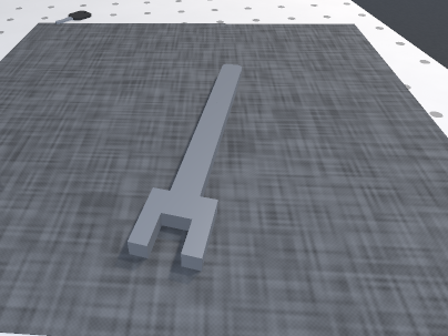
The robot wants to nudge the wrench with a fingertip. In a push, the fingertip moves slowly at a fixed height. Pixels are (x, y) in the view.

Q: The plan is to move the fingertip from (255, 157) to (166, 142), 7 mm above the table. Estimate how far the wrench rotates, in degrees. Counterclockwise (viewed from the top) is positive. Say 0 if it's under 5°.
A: -22
